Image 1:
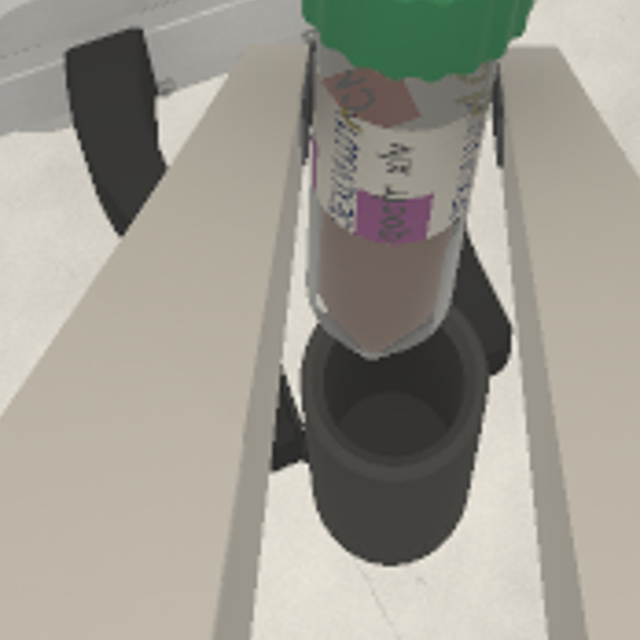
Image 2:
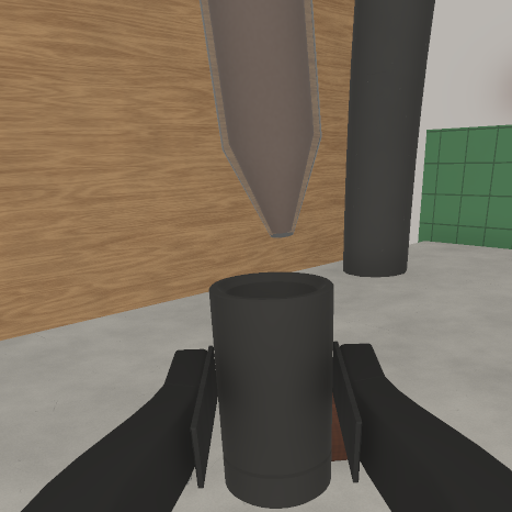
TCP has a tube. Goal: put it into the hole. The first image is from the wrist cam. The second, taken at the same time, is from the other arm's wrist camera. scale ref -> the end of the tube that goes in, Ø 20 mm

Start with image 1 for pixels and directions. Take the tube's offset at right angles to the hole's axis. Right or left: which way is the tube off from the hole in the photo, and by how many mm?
Left, 3 mm
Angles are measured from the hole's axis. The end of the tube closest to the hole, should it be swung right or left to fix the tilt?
It should be swung right.
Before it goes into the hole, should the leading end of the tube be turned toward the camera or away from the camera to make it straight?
away
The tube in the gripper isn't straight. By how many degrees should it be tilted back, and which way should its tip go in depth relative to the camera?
6°, tip away from the camera
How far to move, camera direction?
1 mm toward the camera.
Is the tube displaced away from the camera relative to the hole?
Yes
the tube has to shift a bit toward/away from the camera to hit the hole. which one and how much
toward, 1 mm
